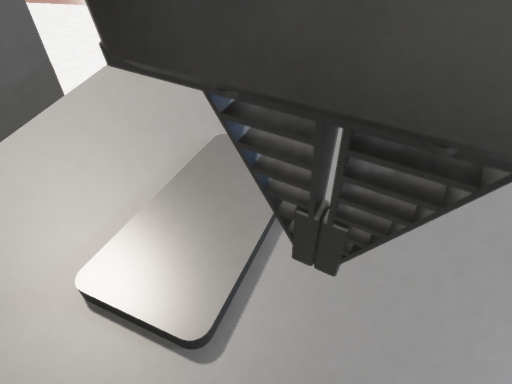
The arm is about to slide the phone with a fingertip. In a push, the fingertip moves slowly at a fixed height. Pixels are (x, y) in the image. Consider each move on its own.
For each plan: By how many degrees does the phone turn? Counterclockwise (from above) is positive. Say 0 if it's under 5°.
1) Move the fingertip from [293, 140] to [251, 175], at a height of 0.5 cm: 0
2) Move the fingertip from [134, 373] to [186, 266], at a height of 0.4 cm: 0
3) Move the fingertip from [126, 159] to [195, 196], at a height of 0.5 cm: 0
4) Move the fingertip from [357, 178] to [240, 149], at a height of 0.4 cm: 30
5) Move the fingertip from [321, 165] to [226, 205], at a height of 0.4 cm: 18
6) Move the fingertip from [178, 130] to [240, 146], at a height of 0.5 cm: -16
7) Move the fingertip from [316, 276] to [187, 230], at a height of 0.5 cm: -29
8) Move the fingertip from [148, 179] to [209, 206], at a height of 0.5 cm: 0
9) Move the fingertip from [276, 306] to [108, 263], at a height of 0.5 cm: -41
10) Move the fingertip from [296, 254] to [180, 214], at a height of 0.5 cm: -31
